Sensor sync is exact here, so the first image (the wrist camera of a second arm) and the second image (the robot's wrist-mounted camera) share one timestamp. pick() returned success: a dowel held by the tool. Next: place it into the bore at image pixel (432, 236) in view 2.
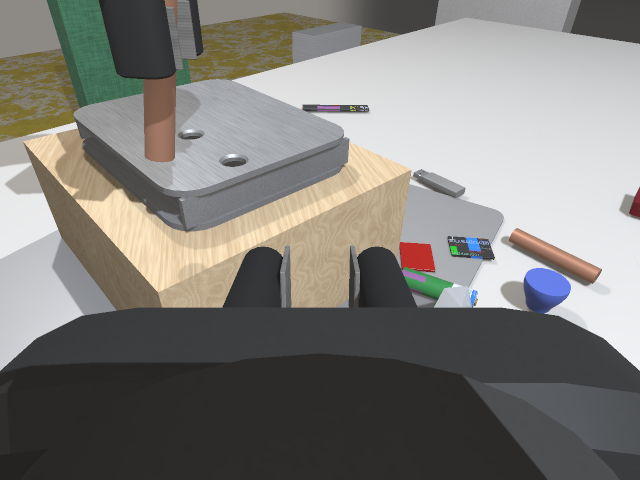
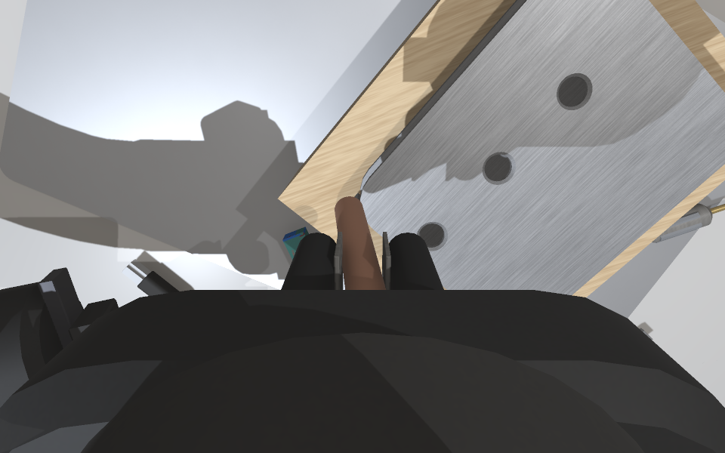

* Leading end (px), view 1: (159, 156)
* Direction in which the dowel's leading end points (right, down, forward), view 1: [-0.18, 0.85, 0.50]
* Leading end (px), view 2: (348, 209)
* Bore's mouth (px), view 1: (233, 160)
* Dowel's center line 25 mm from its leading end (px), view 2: (354, 238)
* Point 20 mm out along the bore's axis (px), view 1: (230, 123)
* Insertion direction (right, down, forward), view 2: [0.00, -0.33, 0.94]
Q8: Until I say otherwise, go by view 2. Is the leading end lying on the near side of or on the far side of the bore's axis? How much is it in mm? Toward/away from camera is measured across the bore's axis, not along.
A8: Near side, 27.9 mm
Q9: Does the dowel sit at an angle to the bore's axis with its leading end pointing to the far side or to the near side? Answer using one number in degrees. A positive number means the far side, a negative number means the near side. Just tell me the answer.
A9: -9.9
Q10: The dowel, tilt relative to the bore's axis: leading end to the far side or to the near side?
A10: Near side
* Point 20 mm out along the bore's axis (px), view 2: (439, 253)
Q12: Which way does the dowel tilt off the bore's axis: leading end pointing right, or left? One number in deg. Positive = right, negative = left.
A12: -4.7
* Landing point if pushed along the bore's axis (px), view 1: (168, 195)
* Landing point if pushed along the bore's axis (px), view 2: (350, 197)
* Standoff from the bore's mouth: 19.1 mm
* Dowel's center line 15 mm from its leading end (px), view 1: (159, 122)
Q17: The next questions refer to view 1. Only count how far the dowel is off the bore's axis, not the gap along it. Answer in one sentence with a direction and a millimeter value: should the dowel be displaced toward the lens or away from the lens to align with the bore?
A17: It should be displaced 28.8 mm away from the lens.
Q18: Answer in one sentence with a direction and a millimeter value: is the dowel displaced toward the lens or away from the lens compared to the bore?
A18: It is displaced 28.8 mm toward the lens.
